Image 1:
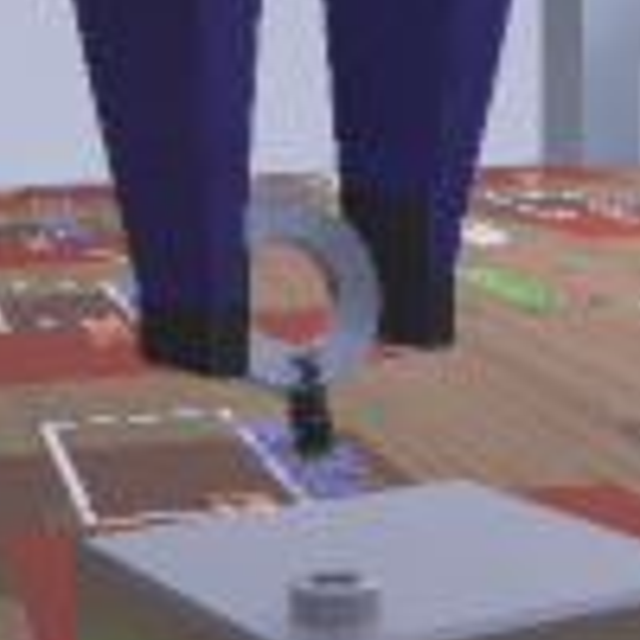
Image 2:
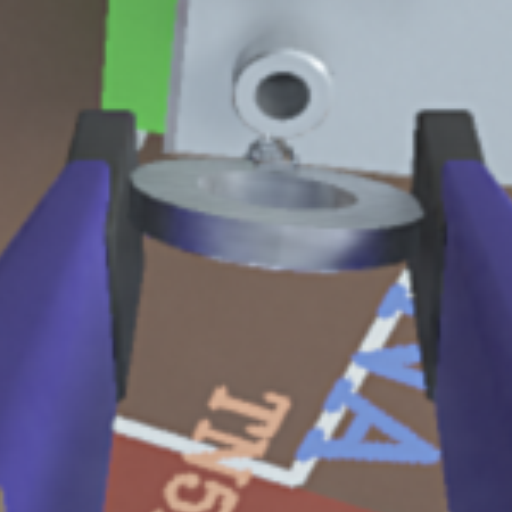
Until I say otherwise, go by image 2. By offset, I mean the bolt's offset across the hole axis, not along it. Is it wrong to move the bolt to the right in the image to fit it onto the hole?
No

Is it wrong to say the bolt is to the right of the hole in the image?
Yes

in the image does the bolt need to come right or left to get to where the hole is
right

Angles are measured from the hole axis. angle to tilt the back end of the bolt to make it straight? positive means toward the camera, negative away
-21°

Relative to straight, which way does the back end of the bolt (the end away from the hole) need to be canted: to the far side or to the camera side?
Far side

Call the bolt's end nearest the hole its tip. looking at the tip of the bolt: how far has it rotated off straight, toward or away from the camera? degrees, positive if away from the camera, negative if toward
+21°
